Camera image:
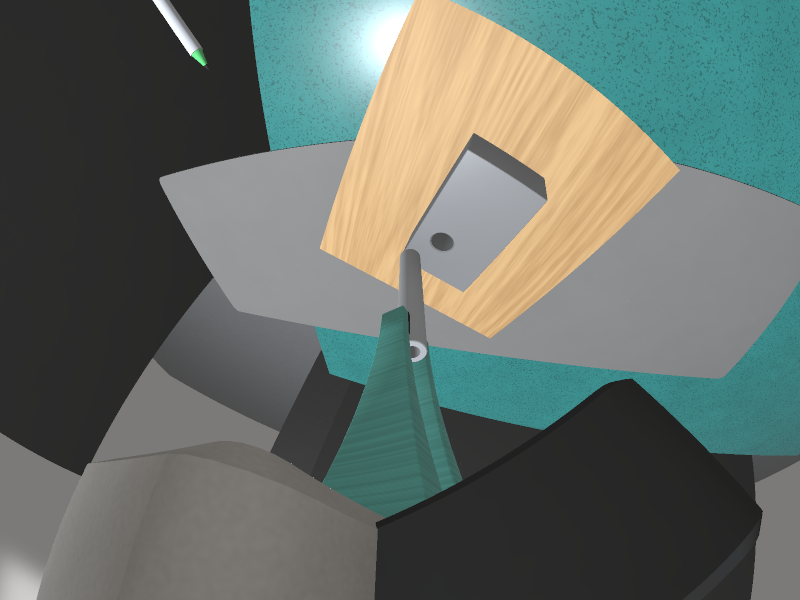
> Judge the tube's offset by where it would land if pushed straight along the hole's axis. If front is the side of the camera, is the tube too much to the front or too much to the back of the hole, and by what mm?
Too much to the back, 16.9 mm.

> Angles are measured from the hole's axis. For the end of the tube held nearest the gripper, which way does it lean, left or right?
right

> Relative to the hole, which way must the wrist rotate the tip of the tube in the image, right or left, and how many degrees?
Right, 12 degrees

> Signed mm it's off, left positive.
14.5 mm

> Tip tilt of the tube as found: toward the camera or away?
As found, the tip is tilted 17° away from the camera.

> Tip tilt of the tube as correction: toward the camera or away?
As correction, the tip should be tilted 17° toward the camera.

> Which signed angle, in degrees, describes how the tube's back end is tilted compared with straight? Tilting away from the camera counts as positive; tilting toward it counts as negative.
-17°
